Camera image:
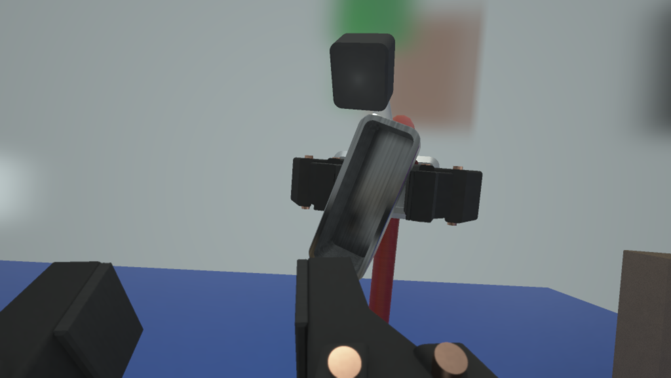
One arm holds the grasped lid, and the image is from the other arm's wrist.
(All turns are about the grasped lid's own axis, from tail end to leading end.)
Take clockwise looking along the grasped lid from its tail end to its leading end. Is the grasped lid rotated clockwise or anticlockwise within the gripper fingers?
anticlockwise

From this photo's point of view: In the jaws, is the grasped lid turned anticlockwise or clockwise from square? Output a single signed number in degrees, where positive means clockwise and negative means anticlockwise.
18

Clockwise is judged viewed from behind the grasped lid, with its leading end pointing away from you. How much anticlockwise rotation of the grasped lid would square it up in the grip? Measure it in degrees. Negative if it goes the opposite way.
-18
